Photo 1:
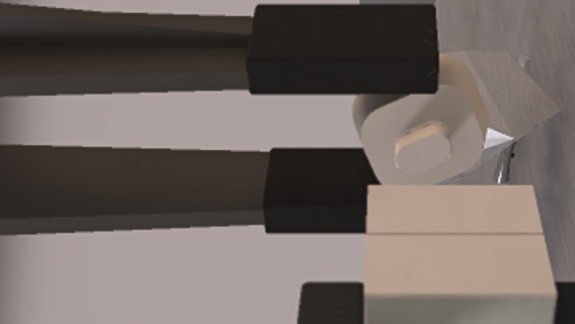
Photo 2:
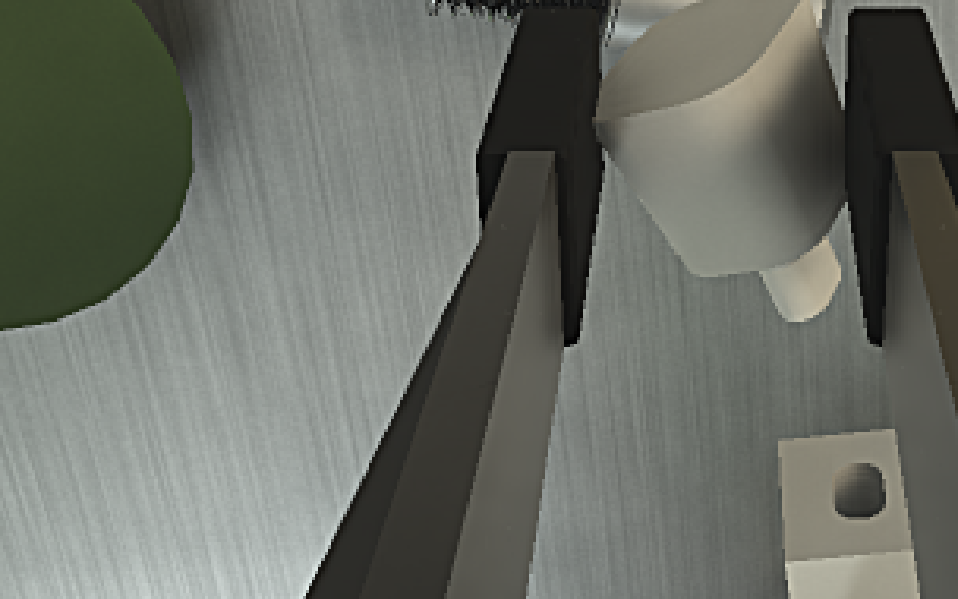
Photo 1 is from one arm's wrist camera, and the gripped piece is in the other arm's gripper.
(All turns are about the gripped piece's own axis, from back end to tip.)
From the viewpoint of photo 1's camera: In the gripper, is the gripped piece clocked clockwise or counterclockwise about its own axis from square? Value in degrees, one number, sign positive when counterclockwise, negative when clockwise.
24

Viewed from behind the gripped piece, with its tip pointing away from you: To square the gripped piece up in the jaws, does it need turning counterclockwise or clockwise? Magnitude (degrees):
counterclockwise, 24 degrees
